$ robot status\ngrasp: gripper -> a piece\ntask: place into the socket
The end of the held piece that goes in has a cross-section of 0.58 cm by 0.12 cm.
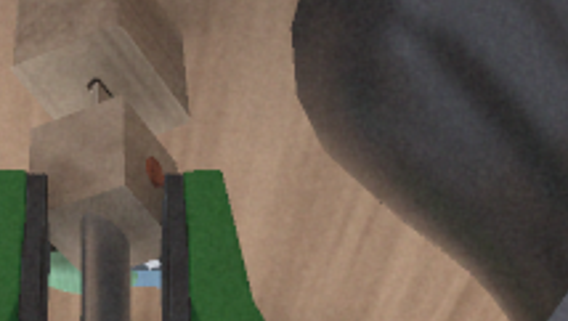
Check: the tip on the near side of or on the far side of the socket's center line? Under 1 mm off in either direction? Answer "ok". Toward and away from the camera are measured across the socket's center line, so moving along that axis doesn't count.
ok

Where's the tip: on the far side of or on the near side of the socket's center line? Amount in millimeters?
near side, 0.1 mm

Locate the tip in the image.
(104, 96)

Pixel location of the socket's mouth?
(103, 95)

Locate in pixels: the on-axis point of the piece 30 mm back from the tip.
(106, 298)

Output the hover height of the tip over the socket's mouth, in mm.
0.2 mm

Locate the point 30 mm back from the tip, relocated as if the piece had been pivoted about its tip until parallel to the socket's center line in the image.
(106, 298)

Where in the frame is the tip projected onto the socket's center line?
(103, 96)

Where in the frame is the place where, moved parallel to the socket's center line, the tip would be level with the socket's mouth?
(104, 95)

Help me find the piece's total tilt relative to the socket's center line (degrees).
0 deg
